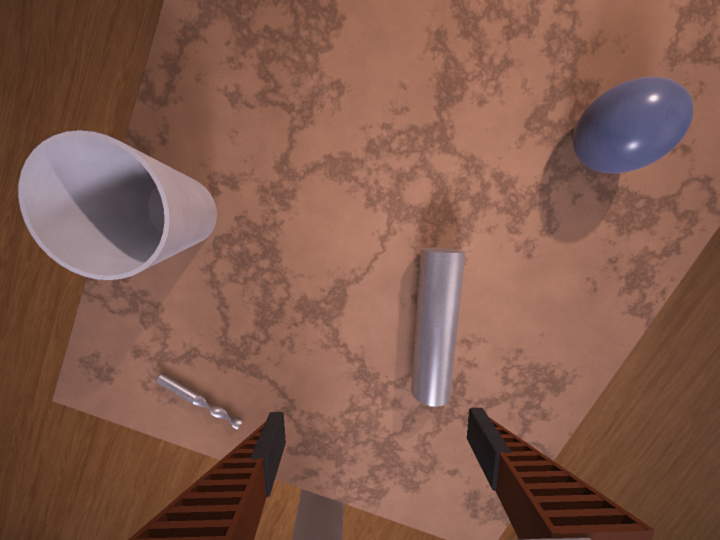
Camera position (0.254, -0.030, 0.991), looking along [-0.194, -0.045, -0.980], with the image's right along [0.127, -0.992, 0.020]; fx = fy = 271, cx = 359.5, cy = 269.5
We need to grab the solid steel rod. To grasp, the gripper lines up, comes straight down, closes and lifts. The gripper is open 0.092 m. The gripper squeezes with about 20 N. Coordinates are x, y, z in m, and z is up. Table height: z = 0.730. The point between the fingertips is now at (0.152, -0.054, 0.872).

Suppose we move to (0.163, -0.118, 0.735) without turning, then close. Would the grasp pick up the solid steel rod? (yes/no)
yes

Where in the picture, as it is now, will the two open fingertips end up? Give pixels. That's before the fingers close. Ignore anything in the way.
(384, 318) and (475, 317)

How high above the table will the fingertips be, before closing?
0.005 m
